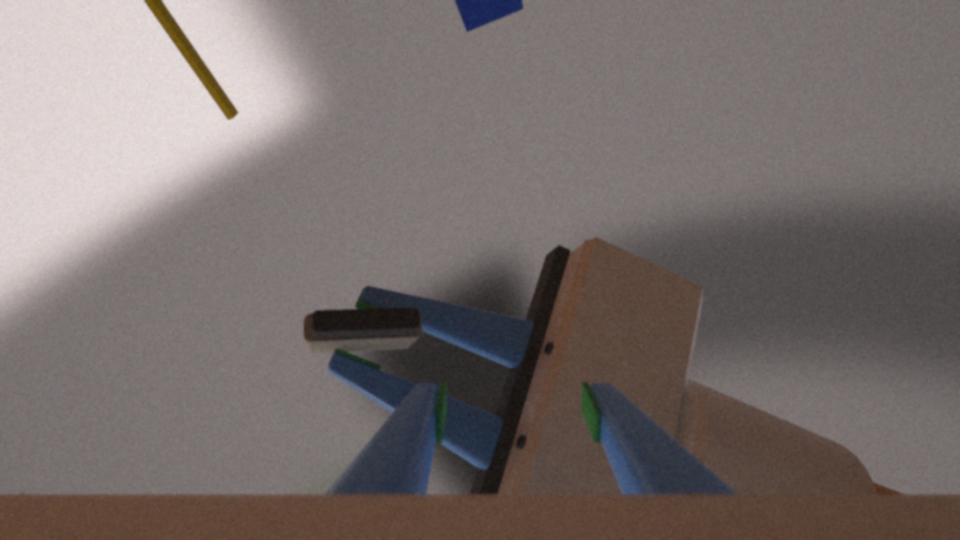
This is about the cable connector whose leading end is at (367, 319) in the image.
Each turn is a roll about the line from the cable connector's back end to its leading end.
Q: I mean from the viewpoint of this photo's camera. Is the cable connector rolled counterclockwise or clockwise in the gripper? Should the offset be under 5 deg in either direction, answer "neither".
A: counterclockwise
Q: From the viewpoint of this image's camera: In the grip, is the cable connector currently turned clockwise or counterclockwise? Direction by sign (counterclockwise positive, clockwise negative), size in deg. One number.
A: +25
